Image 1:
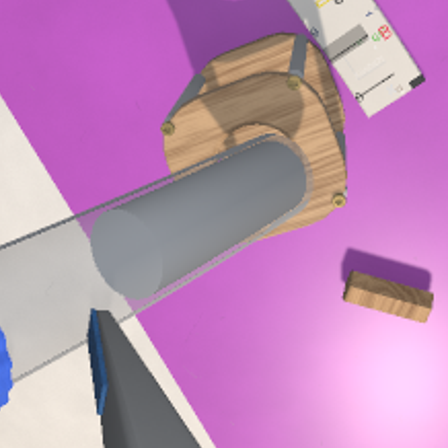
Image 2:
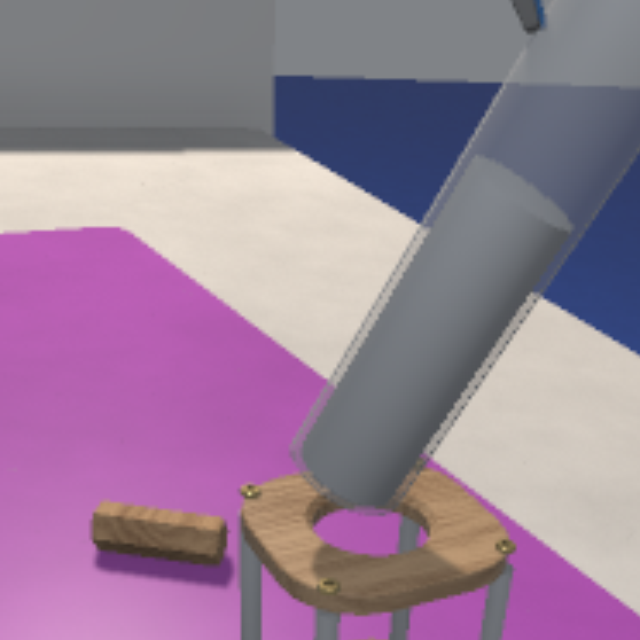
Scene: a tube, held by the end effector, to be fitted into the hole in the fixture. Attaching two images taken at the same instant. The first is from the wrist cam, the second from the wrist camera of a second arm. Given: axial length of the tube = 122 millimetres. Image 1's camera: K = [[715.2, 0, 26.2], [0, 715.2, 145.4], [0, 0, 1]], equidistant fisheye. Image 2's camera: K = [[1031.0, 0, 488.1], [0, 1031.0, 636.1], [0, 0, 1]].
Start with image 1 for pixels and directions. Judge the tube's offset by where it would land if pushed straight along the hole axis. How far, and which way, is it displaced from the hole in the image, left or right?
6.5 mm right

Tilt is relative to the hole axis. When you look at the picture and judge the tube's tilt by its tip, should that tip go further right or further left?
The tip should go further left.

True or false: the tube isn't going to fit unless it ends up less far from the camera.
False

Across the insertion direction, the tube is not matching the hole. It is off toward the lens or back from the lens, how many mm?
Toward the lens, 3.6 mm.

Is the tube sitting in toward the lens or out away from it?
in
